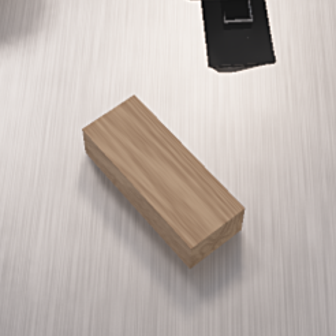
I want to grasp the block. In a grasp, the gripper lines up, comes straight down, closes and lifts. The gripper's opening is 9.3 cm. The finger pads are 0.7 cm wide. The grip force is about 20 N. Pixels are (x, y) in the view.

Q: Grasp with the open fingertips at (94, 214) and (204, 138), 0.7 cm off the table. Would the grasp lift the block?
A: Yes.
